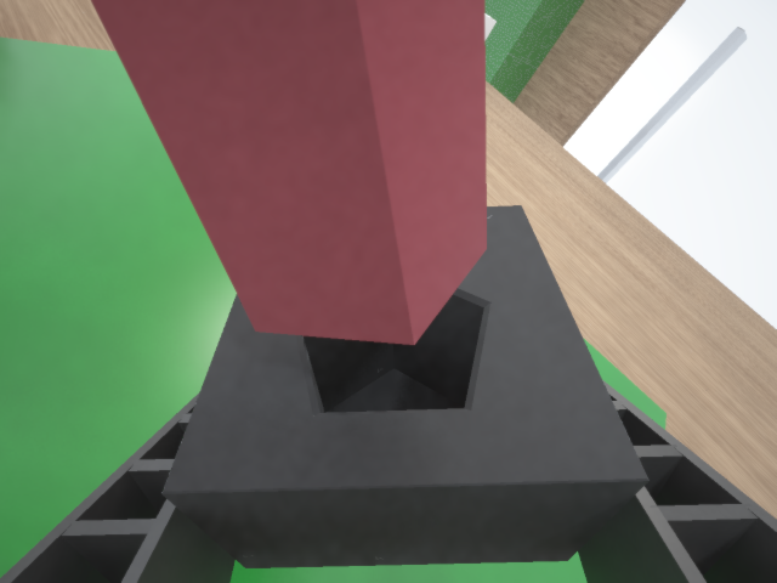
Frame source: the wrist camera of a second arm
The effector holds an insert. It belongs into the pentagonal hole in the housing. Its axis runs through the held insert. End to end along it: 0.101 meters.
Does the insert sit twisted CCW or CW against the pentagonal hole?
It sits twisted 15° CW.

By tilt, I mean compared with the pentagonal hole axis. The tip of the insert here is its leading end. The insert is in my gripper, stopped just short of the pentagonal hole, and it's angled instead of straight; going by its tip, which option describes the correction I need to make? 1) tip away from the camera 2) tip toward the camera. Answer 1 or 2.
1

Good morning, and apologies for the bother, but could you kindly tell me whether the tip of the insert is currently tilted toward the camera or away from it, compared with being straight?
Toward

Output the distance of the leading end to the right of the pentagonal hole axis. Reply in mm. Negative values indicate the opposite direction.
-3

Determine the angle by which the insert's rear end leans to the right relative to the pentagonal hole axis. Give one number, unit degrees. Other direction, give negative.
-6

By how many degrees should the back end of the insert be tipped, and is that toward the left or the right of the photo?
6°, toward the right.
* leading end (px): [365, 267]
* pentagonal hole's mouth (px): [390, 330]
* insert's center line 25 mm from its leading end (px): [321, 81]
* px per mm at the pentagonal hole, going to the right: 5.8
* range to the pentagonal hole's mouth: 7.0 cm
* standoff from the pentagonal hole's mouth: 14 mm
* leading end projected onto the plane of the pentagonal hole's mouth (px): [372, 331]
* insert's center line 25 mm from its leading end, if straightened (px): [347, 84]
